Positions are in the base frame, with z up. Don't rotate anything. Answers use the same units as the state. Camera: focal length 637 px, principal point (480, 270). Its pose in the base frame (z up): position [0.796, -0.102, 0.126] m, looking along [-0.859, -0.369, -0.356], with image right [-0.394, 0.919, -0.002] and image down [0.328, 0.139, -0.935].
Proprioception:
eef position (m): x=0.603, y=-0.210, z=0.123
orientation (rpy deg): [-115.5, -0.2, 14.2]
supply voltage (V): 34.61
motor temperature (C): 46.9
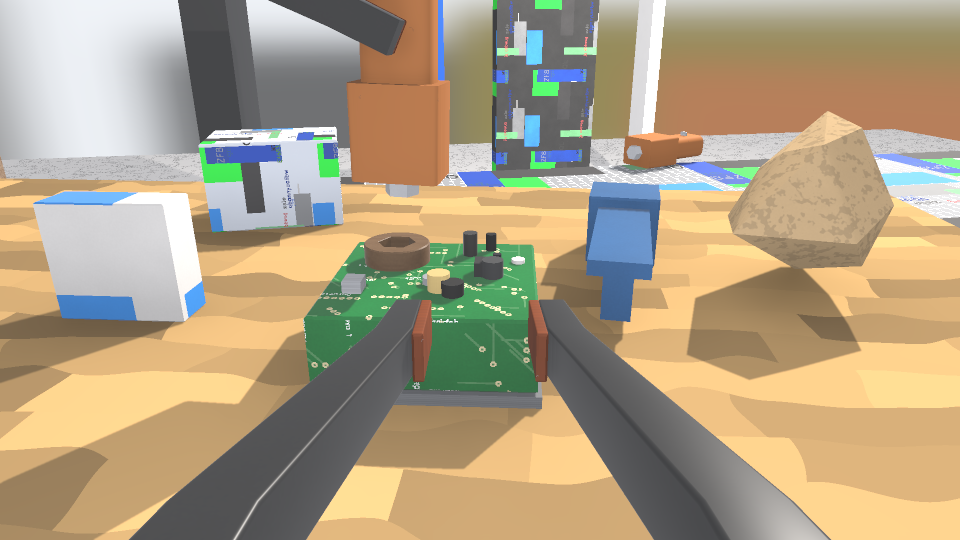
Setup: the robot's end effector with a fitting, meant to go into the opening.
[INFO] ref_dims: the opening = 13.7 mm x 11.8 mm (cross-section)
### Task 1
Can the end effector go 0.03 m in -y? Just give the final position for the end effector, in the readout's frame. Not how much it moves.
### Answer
x=0.603, y=-0.240, z=0.123
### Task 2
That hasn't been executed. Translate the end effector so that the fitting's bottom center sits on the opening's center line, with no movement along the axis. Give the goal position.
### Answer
x=0.604, y=-0.213, z=0.123
